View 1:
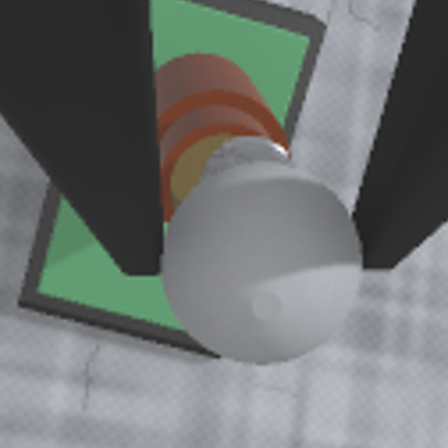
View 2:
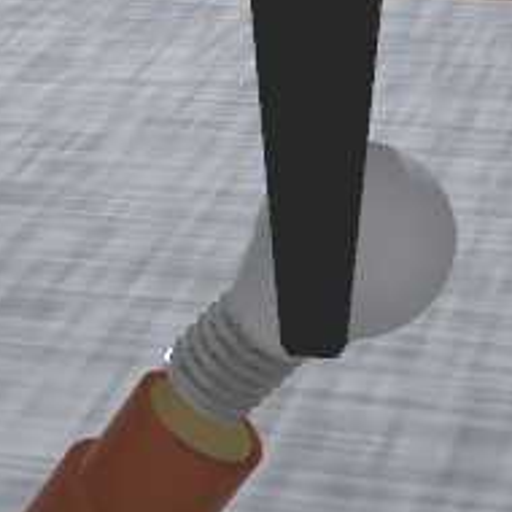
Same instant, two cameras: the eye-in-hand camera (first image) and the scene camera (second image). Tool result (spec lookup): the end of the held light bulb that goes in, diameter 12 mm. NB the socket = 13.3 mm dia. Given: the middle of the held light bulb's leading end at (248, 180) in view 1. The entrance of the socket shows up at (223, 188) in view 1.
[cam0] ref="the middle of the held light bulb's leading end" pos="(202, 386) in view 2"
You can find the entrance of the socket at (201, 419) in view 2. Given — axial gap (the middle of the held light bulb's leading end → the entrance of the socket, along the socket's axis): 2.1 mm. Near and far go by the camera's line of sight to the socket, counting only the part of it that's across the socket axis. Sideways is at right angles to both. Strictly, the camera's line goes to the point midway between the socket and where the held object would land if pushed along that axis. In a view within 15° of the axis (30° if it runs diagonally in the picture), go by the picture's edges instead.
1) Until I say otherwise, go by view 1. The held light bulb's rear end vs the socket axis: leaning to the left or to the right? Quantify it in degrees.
left, 2°
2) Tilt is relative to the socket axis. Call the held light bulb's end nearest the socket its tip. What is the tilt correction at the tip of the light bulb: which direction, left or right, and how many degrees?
Left, 2°
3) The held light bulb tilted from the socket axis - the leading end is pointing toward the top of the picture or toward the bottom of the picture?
up
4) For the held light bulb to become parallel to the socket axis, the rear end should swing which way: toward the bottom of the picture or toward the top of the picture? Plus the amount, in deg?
up, 8°
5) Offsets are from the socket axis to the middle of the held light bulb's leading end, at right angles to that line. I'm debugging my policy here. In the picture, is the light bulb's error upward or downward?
Upward
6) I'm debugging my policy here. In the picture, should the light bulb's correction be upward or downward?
Downward
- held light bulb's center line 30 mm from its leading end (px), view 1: (263, 281)
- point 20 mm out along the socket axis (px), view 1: (236, 227)
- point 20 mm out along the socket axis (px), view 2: (299, 288)
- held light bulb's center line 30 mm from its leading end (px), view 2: (383, 211)
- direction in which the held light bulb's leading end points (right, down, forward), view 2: [-0.55, 0.62, 0.56]
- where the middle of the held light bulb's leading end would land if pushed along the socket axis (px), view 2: (192, 400)
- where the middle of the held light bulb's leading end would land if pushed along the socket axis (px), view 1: (247, 176)
